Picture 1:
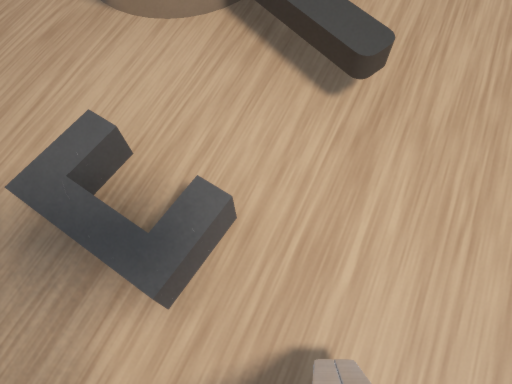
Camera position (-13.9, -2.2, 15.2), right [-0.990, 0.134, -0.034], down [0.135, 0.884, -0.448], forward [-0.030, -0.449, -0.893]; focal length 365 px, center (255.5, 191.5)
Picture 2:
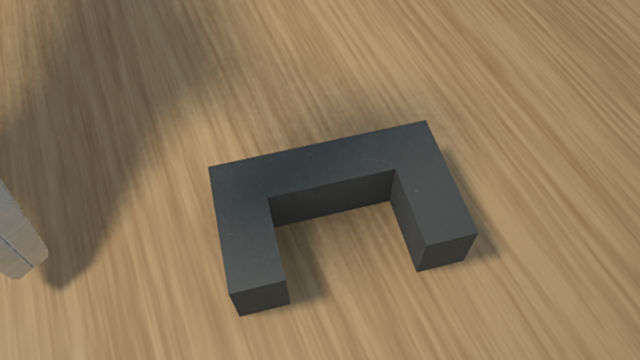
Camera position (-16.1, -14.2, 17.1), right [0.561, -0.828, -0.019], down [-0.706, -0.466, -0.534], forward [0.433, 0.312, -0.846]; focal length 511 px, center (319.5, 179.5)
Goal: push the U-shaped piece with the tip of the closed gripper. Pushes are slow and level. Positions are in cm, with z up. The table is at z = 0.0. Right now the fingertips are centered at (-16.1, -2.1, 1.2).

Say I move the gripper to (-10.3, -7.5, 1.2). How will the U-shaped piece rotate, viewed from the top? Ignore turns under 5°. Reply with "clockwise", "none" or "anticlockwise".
none
